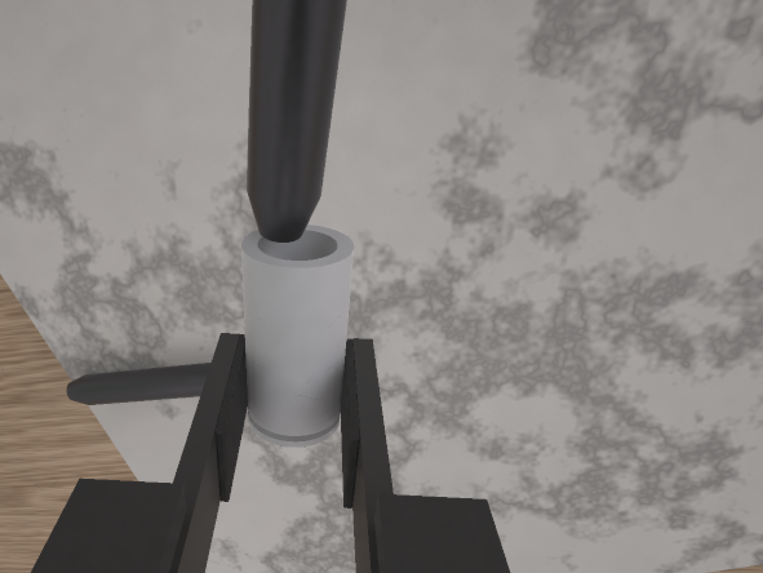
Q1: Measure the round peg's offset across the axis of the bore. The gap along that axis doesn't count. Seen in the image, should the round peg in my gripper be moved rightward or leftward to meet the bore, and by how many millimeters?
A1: Rightward, 3.1 mm
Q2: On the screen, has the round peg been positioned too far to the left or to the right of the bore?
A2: It has been positioned too far to the left.
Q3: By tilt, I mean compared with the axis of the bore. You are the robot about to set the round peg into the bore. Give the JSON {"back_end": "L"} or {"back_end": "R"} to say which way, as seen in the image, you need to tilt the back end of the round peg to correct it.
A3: {"back_end": "L"}
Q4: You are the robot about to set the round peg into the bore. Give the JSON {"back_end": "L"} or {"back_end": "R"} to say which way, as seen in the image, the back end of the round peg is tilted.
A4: {"back_end": "R"}
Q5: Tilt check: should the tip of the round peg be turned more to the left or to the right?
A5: right
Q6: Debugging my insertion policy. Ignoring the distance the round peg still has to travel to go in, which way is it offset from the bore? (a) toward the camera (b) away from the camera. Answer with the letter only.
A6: b
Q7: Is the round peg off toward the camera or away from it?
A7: away
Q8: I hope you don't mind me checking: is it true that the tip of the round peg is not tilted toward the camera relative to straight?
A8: Yes
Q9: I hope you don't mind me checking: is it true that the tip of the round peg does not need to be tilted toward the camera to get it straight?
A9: No
